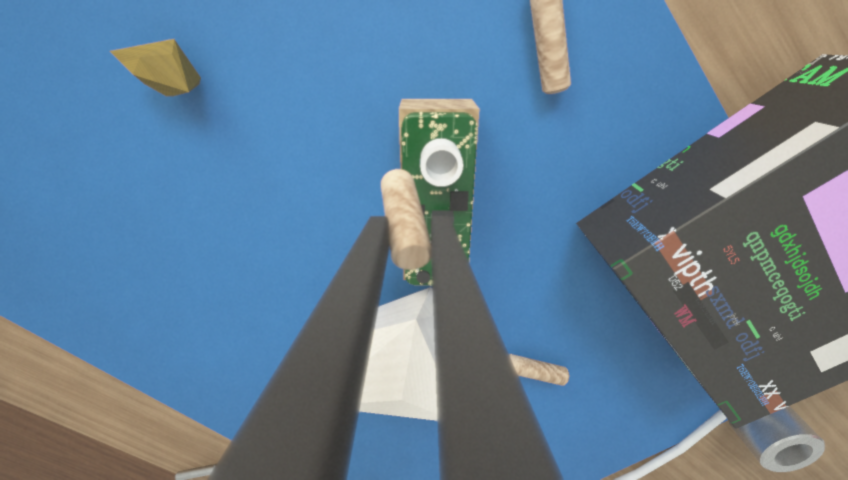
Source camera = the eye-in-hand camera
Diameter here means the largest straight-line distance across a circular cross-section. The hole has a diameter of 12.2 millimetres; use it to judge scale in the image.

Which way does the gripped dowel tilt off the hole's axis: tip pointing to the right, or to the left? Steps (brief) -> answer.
Tip at (397, 182)
30 mm back along its center line: (407, 233)
If it were straight, that would be at (390, 217)
The difference has a component of 16.7 px to the right
At about 3.42 px/mm, that's 16.7 / 3.42 = 4.9 mm
Its back end leans asin(4.9 / 30) = 9° that way, so its tip points to the left
=> left

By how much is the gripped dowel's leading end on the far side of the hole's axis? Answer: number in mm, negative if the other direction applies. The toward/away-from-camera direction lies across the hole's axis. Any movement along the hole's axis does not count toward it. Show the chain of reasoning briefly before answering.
Tip at (397, 182), hole at (441, 166)
Gap along the axis ≈ 9.4 mm
Pushed straight in, it lands at (398, 173)
Its miss has a component of 8.7 px further from the camera
Scale that way ≈ 2.57 px/mm
Offset = 8.7 / 2.57 = 3.4 mm
=> 3.4

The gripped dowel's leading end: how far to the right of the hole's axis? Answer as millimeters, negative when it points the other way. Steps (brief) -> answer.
Tip at (397, 182), hole at (441, 166)
Gap along the axis ≈ 9.4 mm
Pushed straight in, it lands at (398, 173)
Its miss has a component of 43.1 px to the left
Scale that way ≈ 2.66 px/mm
Offset = 43.1 / 2.66 = 16.2 mm
=> -16.2

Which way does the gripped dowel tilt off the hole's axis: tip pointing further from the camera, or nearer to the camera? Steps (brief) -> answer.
If it were straight, the gripped dowel would be seen about 20° from end-on
It's seen about 31° from end-on
Its back end leans 31 - 20 = 11° further from the camera, so its tip points nearer to the camera
=> nearer
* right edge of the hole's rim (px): (457, 166)
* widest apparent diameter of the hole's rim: 33 px
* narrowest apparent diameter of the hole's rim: 31 px
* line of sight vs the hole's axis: 17 degrees
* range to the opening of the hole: 14.7 cm
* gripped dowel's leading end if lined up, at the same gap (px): (442, 174)
